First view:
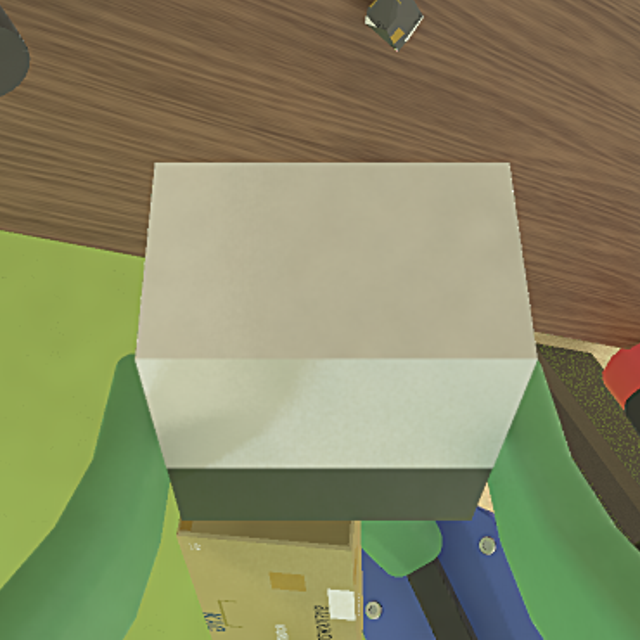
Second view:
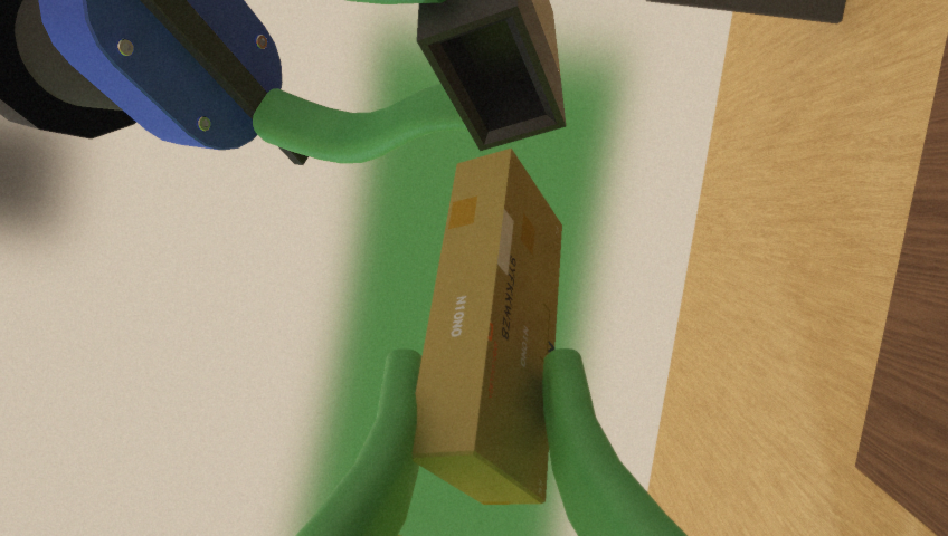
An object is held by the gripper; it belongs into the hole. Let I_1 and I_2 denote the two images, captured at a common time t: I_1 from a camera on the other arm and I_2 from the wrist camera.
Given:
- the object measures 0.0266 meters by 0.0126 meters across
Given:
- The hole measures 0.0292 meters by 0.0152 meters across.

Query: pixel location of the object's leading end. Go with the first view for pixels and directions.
(268, 502)
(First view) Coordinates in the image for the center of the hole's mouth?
(325, 436)
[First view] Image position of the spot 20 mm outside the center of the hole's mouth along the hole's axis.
(322, 489)
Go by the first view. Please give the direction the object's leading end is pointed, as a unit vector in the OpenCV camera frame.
[-0.06, -0.65, -0.75]
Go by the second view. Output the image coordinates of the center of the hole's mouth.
(496, 87)
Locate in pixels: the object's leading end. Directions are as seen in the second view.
(512, 194)
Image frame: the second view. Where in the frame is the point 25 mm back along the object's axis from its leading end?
(500, 290)
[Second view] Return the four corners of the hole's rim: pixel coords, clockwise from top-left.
(440, 49), (506, 26), (547, 120), (488, 137)
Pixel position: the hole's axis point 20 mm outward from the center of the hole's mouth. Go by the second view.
(499, 152)
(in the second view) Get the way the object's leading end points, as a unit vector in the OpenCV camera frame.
[0.12, -0.83, 0.55]
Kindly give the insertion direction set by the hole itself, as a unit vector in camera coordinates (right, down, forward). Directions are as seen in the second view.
[-0.01, -0.84, 0.54]
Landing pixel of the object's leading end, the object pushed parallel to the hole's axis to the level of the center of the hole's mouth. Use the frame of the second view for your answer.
(508, 111)
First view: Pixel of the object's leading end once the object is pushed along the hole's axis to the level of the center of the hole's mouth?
(263, 437)
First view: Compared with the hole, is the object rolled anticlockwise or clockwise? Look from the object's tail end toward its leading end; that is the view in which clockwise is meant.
Anticlockwise
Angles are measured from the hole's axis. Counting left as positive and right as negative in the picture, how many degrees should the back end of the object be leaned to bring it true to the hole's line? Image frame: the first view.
3°
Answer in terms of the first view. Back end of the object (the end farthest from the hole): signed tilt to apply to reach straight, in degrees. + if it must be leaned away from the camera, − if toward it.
7°
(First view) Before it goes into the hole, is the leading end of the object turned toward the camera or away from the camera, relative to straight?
away
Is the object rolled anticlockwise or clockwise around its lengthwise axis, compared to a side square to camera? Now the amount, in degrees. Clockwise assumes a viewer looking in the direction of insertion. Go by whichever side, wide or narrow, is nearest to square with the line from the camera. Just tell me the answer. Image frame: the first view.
17° anticlockwise
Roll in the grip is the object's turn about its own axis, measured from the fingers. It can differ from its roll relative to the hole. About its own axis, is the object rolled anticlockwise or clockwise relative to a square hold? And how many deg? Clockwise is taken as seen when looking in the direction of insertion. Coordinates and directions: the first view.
29° anticlockwise
